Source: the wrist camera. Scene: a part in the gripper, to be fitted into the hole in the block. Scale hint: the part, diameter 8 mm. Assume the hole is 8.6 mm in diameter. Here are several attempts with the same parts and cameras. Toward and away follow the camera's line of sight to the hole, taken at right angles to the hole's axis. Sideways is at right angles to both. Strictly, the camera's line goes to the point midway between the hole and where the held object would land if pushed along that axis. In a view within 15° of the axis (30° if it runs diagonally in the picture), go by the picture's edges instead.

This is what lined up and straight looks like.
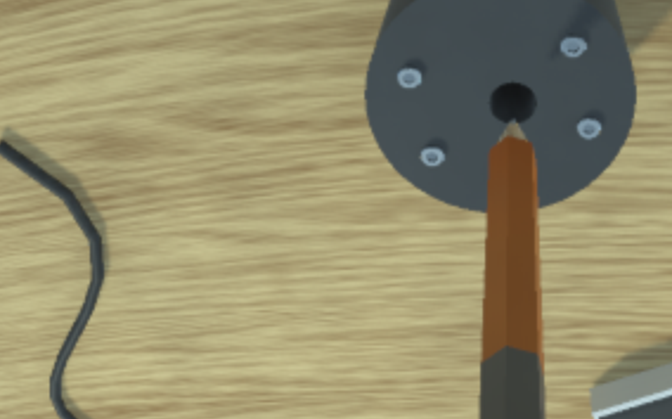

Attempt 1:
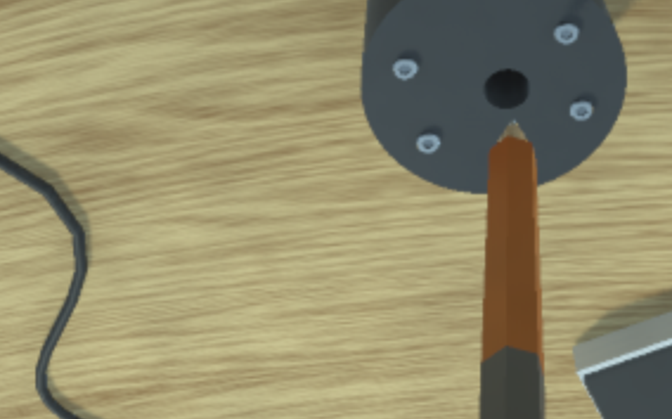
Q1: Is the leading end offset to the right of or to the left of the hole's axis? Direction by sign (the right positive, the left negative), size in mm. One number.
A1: 0

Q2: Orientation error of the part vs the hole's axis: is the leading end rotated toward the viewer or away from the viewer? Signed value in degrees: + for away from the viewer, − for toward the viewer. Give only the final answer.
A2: +4.9

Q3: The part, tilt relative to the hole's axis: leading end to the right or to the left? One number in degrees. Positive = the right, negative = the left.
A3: +4.1

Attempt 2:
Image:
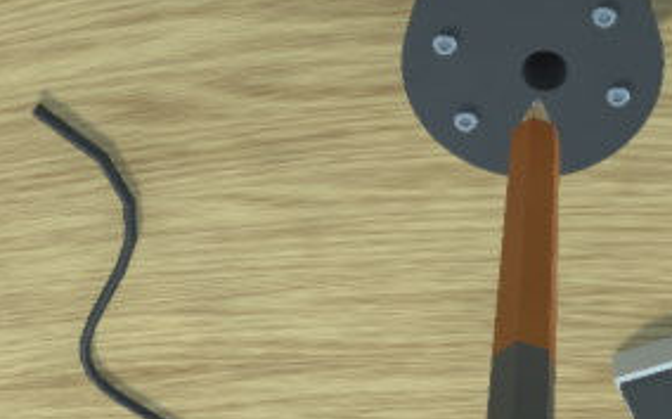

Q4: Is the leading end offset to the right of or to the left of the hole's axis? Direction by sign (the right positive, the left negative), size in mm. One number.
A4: -1

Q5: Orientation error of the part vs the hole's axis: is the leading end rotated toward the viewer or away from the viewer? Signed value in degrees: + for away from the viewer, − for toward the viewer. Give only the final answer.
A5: -1.6

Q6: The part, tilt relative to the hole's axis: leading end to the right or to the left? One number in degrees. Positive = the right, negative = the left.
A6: +1.6

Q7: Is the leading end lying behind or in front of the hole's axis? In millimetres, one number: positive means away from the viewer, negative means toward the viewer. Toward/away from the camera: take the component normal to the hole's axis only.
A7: -2

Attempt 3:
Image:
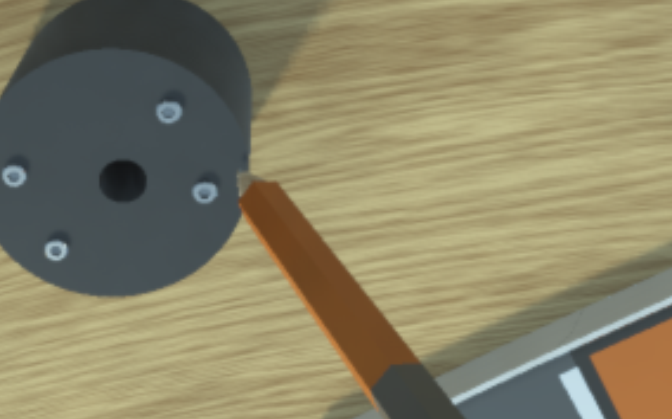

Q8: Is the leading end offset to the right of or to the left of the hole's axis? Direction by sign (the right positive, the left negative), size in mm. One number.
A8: +20

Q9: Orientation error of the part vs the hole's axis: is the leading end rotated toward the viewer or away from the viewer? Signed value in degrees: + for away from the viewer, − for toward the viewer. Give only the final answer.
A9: +6.3

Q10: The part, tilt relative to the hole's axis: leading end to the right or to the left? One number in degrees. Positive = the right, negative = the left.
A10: -16.0

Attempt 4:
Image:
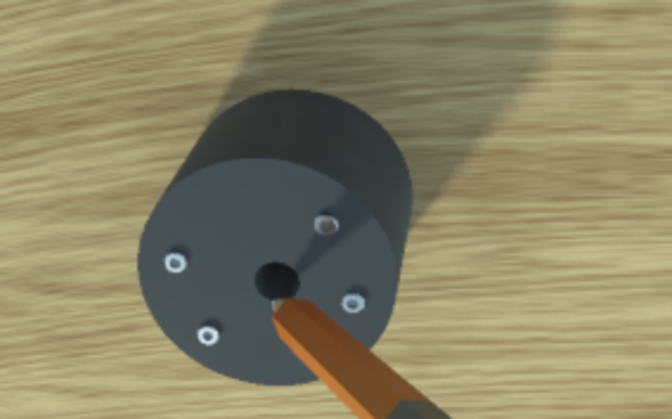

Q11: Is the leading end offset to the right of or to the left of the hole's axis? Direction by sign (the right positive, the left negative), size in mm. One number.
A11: +1

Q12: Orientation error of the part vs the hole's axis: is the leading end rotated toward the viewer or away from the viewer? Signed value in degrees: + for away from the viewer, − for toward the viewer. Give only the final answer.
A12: +25.9

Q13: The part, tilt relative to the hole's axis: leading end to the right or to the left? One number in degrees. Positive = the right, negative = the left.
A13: -17.3

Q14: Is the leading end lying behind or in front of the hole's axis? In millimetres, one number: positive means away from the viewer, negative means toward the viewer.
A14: +3

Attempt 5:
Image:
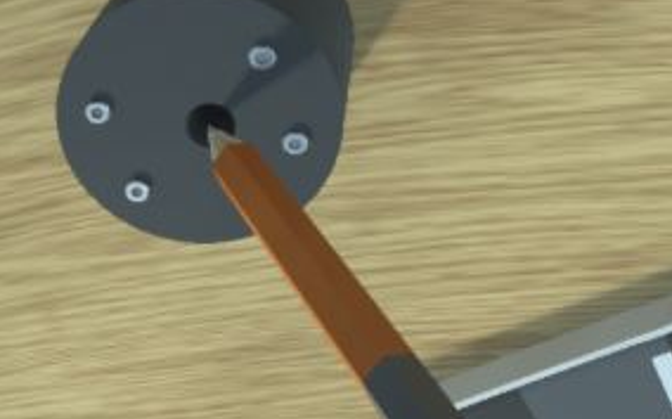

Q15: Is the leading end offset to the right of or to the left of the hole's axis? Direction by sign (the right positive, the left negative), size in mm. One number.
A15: 0

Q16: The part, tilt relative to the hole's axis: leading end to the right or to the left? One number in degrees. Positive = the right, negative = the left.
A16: -24.9

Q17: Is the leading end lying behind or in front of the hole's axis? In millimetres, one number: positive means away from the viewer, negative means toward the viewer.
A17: 0

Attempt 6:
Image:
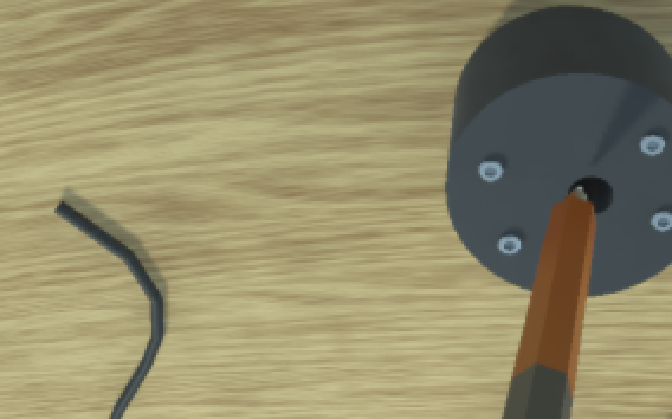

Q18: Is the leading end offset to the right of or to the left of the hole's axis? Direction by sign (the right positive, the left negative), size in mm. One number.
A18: -2

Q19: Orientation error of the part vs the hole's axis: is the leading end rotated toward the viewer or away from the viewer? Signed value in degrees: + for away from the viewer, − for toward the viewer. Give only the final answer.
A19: +10.2

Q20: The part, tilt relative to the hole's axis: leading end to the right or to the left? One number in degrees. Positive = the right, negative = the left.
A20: +5.6

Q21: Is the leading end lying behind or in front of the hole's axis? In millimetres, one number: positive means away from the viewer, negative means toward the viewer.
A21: -4

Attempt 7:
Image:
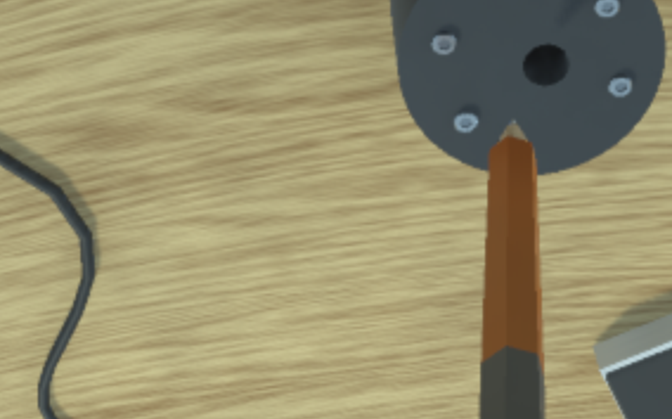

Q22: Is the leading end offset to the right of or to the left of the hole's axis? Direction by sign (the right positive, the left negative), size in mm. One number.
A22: -9

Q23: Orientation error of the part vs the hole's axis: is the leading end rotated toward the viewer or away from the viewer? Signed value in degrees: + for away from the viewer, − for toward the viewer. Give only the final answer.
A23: +4.1

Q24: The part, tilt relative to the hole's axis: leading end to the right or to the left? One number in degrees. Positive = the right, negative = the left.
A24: +7.1

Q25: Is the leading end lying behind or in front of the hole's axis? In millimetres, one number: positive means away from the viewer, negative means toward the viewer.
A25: +3
